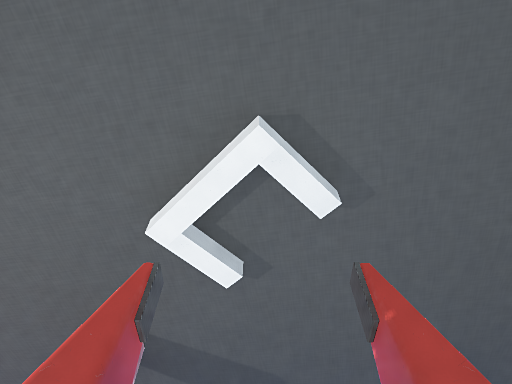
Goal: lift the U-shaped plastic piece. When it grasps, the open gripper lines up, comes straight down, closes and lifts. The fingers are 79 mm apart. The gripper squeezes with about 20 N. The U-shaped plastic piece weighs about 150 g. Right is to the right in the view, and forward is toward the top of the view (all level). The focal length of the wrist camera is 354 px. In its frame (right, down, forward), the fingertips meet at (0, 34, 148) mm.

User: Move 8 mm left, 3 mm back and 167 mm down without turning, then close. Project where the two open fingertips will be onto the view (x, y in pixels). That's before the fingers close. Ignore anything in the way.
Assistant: (198, 128) and (294, 128)

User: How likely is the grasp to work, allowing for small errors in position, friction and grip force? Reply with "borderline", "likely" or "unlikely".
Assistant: unlikely

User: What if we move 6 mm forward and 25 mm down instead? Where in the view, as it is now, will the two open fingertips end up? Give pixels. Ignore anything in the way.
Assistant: (172, 224) and (340, 224)

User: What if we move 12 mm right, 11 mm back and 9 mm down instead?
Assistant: (195, 275) and (368, 275)

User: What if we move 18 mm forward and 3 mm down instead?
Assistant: (157, 233) and (355, 233)

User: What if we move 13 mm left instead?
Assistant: (131, 272) and (320, 272)

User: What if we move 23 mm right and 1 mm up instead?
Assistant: (216, 274) and (406, 274)

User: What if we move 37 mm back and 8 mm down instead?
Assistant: (176, 315) and (336, 315)

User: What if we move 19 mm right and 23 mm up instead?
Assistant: (198, 318) and (416, 318)

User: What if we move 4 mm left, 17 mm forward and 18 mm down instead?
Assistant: (156, 212) and (337, 212)
